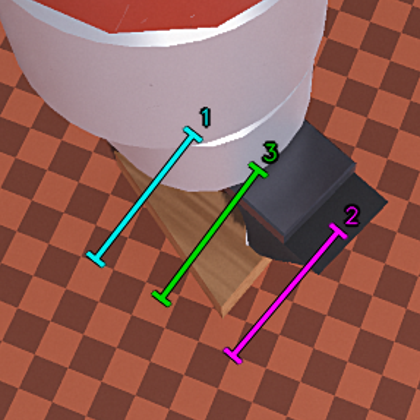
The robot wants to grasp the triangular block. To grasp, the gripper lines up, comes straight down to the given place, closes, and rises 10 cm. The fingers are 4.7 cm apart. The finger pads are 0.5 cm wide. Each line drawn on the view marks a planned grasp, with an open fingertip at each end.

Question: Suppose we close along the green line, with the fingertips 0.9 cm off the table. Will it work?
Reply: Yes.
